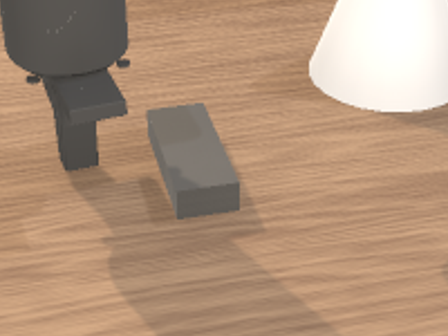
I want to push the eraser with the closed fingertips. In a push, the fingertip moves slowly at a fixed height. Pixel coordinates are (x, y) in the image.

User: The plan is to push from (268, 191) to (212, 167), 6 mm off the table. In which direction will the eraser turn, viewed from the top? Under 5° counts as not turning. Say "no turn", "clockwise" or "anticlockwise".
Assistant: clockwise
